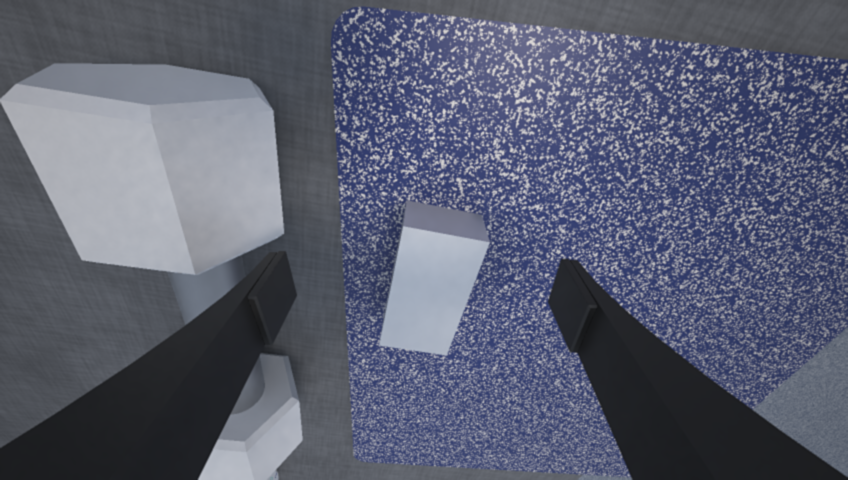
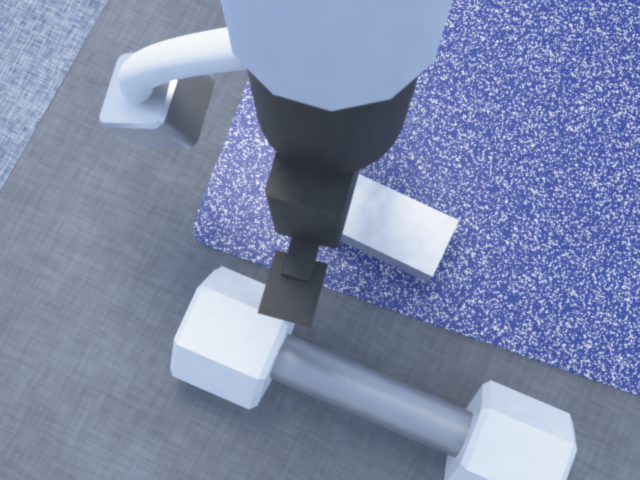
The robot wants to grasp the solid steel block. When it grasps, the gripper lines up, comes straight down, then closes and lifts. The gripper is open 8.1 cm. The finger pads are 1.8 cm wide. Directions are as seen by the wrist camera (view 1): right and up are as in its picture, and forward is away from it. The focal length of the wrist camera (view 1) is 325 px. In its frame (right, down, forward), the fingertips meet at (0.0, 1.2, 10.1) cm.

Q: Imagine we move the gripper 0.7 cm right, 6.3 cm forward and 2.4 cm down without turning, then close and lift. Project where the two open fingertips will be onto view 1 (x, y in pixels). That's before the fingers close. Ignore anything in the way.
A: (356, 308) and (516, 313)

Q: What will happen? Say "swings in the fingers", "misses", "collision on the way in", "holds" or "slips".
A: holds
